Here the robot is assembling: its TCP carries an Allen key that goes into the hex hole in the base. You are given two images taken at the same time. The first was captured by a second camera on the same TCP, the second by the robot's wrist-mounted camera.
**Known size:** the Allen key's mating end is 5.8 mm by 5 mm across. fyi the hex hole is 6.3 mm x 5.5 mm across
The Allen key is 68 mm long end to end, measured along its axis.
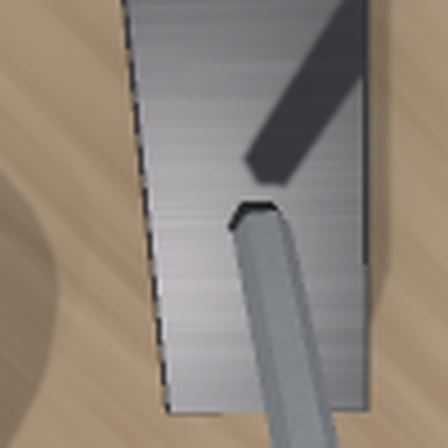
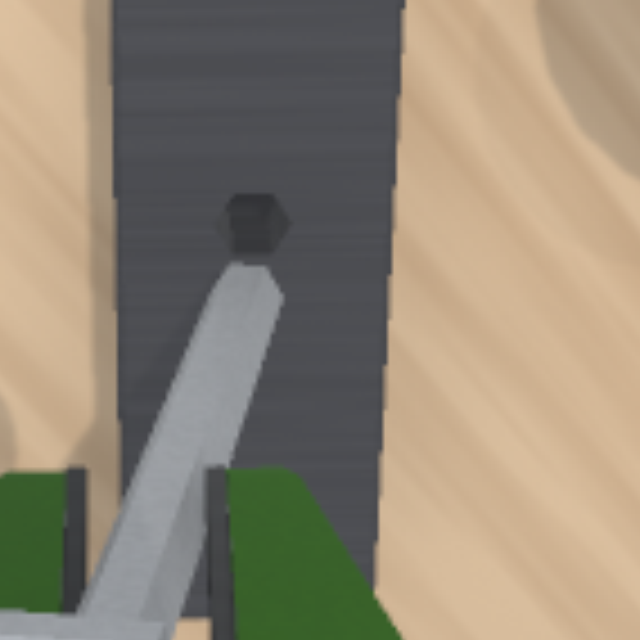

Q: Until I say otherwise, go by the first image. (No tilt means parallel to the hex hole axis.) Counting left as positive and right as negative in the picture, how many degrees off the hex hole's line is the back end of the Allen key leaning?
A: -10.1°

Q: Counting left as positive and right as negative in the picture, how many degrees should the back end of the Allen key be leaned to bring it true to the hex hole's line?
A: 10.1°

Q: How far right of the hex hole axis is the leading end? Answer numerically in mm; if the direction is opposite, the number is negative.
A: 0.4

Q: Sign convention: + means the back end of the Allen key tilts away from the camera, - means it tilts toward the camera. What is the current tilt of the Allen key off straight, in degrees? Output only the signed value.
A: +10.2

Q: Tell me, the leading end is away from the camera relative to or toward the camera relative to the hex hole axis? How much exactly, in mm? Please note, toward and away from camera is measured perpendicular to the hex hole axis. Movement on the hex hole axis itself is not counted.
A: 3.3 mm toward

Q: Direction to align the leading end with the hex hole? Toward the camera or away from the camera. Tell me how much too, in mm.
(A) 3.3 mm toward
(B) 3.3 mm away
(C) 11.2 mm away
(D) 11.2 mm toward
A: B
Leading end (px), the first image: (261, 229)
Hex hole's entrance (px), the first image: (258, 225)
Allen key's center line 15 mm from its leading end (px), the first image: (284, 343)
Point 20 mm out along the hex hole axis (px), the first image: (251, 346)
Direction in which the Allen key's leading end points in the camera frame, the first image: [-0.15, -0.80, 0.58]
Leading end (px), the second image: (247, 293)
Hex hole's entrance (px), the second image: (252, 224)
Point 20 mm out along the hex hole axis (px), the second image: (265, 351)
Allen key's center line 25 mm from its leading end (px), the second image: (205, 405)
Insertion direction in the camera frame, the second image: [0.02, -0.52, 0.85]
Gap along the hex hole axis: 5.6 mm
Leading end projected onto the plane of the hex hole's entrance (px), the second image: (244, 260)
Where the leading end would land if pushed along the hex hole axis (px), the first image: (263, 197)
